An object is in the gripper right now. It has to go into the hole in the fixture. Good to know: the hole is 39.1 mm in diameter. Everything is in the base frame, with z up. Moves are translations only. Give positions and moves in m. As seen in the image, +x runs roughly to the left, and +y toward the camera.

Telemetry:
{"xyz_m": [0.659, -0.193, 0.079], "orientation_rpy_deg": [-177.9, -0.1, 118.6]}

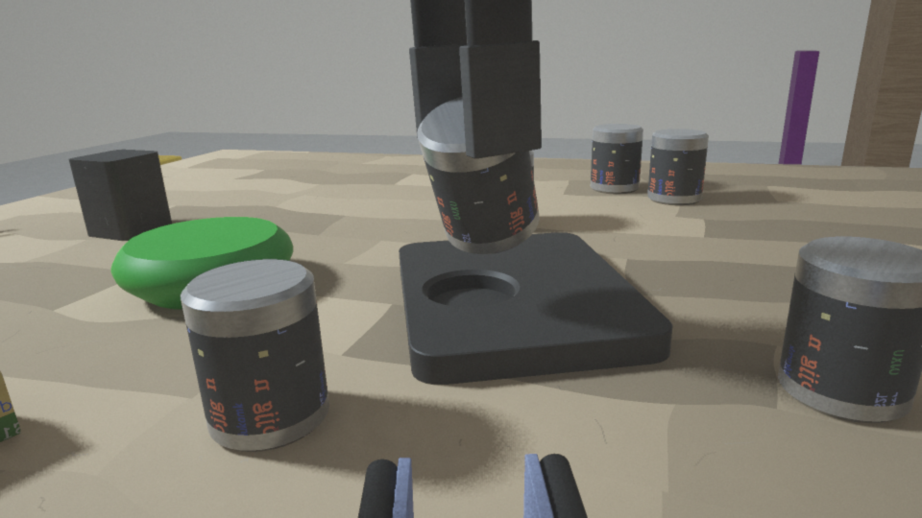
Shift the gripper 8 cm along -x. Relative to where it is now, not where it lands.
[-0.080, 0.000, 0.000]

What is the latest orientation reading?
[-177.9, -0.1, 118.6]

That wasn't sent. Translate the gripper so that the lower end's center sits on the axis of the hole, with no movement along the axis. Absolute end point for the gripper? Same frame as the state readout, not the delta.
[0.670, -0.207, 0.079]
